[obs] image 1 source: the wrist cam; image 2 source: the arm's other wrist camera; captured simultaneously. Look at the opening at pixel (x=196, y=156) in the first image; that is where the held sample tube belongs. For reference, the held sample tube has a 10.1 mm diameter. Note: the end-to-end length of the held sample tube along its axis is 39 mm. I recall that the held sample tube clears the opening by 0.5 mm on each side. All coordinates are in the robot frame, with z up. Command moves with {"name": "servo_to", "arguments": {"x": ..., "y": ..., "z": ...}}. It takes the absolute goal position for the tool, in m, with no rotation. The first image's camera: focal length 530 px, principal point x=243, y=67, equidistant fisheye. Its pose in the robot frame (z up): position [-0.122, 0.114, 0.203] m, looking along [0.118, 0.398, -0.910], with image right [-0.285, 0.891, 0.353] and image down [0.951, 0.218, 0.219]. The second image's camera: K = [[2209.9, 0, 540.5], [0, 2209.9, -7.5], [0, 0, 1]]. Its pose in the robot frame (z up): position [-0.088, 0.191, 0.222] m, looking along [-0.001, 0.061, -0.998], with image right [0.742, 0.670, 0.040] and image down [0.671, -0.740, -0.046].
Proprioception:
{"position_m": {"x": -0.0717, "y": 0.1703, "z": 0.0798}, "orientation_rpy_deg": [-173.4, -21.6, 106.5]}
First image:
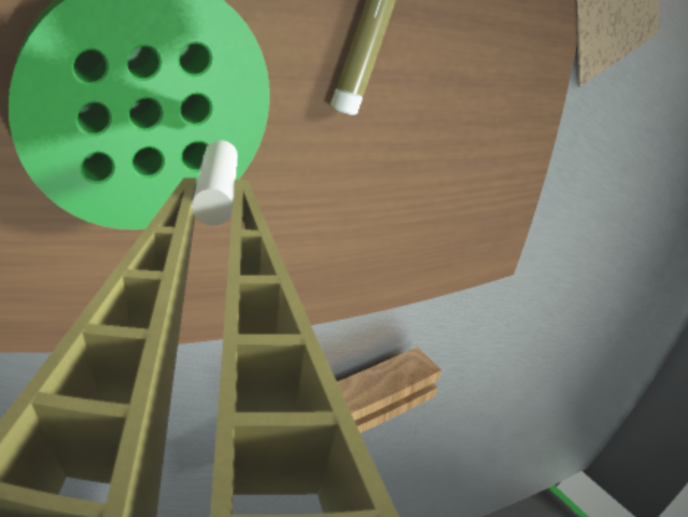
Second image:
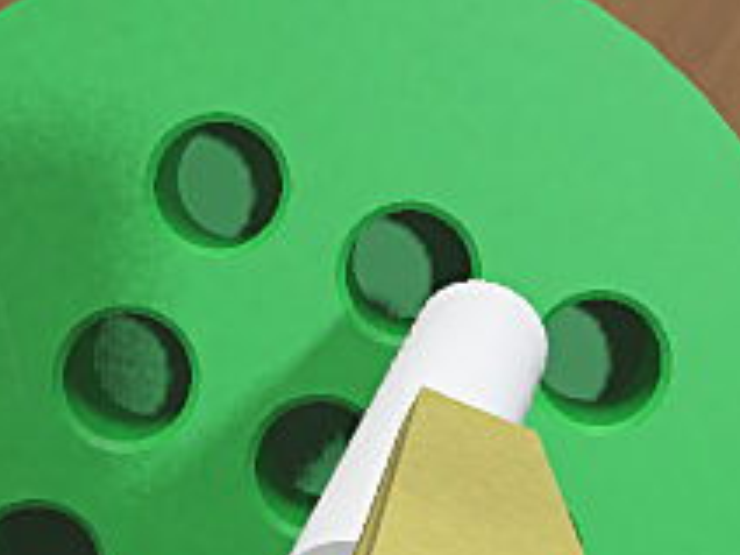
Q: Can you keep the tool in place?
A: {"name": "servo_to", "arguments": {"x": -0.0717, "y": 0.1703, "z": 0.0798}}
